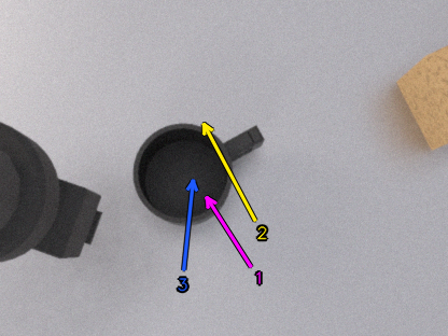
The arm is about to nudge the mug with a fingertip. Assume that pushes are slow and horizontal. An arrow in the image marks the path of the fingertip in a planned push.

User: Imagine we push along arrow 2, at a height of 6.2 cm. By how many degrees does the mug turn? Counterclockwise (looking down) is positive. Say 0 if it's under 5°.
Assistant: 47
